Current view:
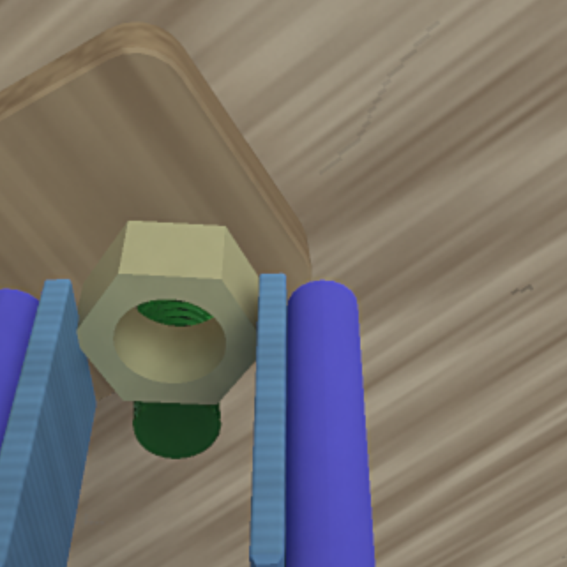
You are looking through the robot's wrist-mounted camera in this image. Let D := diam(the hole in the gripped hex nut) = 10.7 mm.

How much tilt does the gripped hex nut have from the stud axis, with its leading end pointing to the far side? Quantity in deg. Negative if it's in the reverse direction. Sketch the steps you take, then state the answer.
Leading end at (176, 286)
10 mm back along its center line: (168, 353)
If it were straight, that would be at (177, 348)
The difference has a component of 4.7 px to the far side
At about 8.32 px/mm, that's 4.7 / 8.32 = 0.6 mm
Its tail end leans asin(0.6 / 10) = 3° that way, so its leading end points to the near side
=> -3
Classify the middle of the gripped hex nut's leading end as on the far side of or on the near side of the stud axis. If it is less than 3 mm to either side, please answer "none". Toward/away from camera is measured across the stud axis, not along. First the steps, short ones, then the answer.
Leading end at (176, 286), stud at (177, 429)
Gap along the axis ≈ 1.0 mm
Pushed straight on, it lands at (176, 280)
Its miss has a component of 148.4 px to the near side
Scale that way ≈ 7.29 px/mm
Offset = 148.4 / 7.29 = 20.4 mm
=> near side
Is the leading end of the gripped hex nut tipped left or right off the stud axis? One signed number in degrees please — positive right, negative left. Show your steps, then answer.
Leading end at (176, 286)
10 mm back along its center line: (168, 353)
If it were straight, that would be at (177, 348)
The difference has a component of 8.7 px left
At about 10.77 px/mm, that's 8.7 / 10.77 = 0.8 mm
Its tail end leans asin(0.8 / 10) = 5° that way, so its leading end points right
=> 5
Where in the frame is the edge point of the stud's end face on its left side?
(133, 430)
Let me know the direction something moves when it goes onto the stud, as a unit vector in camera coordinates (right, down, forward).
[-0.11, -0.61, 0.79]
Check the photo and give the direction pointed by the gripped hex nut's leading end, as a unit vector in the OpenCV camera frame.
[-0.03, -0.65, 0.76]
